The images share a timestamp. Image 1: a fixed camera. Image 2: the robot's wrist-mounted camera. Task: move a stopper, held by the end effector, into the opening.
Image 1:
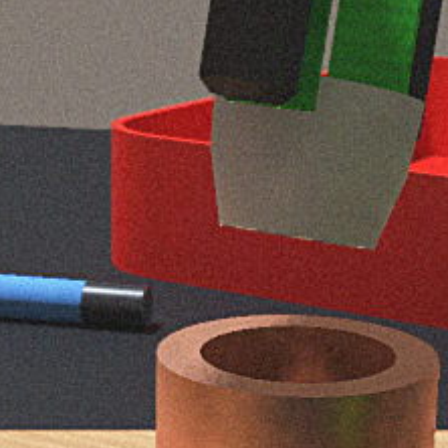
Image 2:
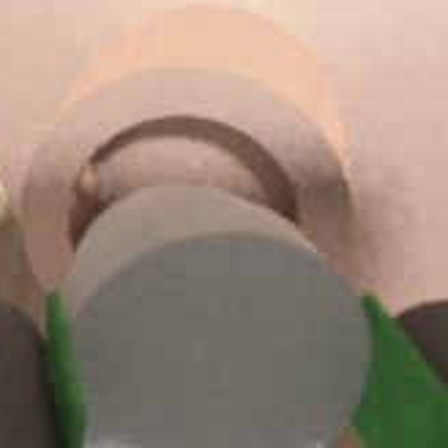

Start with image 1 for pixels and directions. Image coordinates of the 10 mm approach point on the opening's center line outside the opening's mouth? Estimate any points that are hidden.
(300, 288)

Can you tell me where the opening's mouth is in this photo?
(298, 353)

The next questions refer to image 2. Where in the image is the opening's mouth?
(180, 224)

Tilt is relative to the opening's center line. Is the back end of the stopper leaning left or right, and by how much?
Right, 16°

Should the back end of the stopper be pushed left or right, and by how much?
Left, 16°

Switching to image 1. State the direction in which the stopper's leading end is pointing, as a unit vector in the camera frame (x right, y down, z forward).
[-0.16, 0.99, 0.06]

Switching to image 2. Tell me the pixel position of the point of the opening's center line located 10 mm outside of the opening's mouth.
(174, 255)

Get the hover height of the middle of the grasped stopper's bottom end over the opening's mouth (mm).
17.6 mm

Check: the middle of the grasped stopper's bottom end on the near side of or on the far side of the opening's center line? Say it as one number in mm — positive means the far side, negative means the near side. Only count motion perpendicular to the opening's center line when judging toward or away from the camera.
-1.0

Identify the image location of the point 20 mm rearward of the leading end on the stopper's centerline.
(209, 361)

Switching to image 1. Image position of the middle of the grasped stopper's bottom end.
(296, 237)

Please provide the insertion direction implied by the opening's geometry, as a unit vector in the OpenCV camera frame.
[-0.05, 0.95, 0.30]

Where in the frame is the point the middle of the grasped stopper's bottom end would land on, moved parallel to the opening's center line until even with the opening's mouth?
(293, 351)

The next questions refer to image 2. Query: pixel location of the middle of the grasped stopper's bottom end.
(171, 274)

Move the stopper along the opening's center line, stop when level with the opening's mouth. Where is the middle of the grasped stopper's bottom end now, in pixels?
(182, 217)
